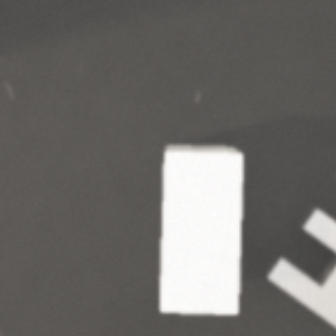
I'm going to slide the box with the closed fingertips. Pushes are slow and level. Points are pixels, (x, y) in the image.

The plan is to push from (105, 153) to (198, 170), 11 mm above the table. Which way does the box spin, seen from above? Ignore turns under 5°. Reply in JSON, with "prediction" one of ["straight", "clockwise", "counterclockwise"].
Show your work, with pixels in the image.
In the image, it goes mostly right.
The center of mass is at (199, 223). Projected to the push's height, it's at (198, 219).
The push's line passes above the center of mass.
Pushing right, above the center of mass, turns it clockwise.
Answer: {"prediction": "clockwise"}
